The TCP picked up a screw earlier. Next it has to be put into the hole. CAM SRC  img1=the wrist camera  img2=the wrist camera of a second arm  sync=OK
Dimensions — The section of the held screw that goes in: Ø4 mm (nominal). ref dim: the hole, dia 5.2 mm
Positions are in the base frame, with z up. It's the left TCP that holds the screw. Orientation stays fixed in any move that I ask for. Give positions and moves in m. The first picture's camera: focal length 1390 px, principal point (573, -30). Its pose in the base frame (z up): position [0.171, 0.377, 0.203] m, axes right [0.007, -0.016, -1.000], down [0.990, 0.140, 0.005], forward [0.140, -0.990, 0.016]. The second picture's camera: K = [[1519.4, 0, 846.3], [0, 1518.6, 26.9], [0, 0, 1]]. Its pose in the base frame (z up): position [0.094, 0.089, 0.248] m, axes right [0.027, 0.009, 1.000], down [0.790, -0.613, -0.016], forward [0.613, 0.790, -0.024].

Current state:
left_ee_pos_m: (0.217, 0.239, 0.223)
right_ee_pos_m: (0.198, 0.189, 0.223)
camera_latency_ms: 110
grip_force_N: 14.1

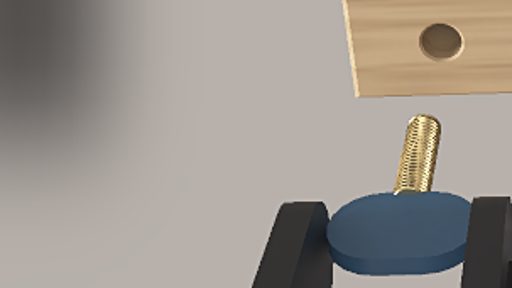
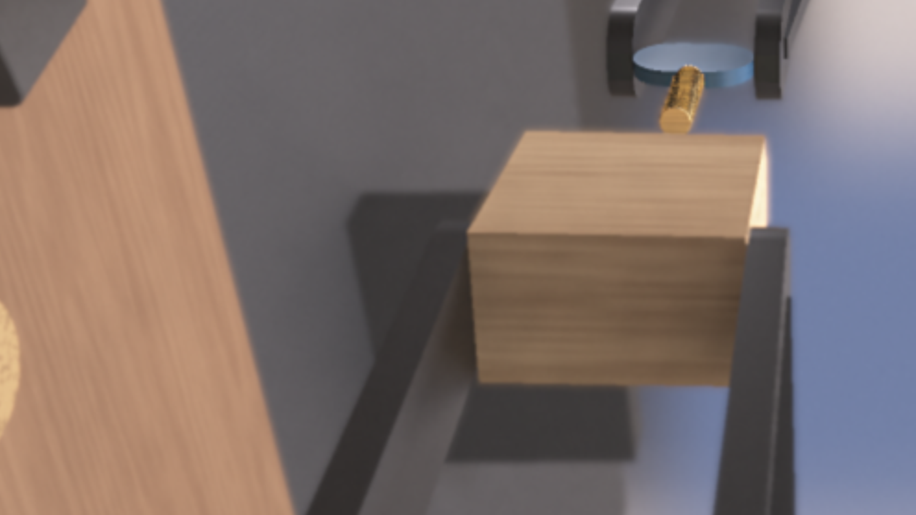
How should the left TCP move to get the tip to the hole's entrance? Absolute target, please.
(0.211, 0.221, 0.223)
